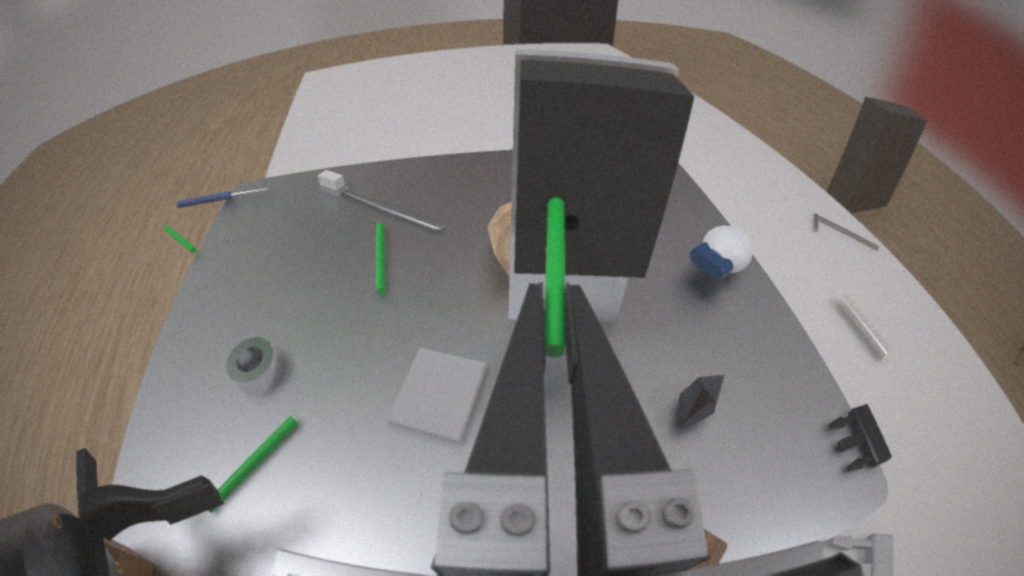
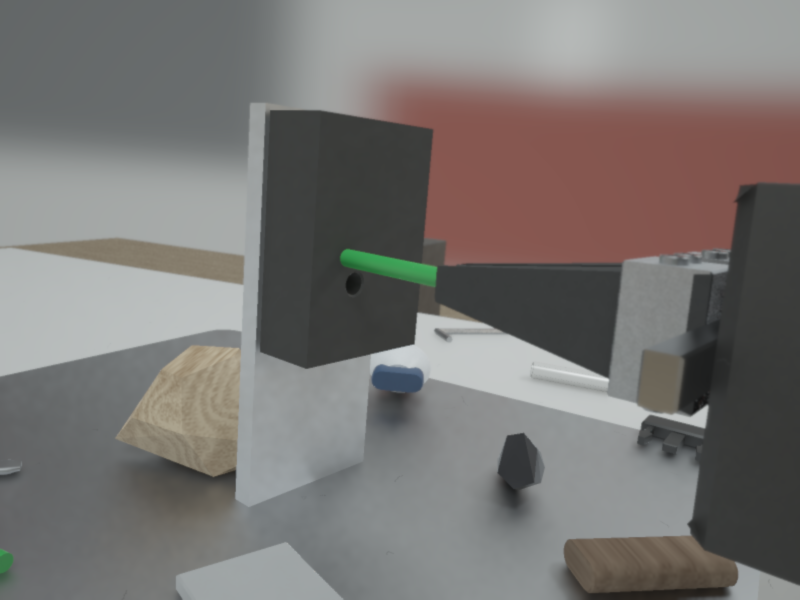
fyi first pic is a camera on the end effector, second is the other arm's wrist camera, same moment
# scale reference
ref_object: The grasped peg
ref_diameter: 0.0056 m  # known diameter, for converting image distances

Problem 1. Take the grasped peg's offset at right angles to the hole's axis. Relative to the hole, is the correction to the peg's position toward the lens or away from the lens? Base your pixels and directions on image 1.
Away from the lens
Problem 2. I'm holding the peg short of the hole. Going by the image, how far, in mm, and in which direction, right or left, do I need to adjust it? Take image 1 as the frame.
3.8 mm, right
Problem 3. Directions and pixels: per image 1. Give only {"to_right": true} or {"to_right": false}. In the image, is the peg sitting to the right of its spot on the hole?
{"to_right": false}
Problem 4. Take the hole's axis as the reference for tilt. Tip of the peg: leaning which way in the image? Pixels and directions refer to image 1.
Right
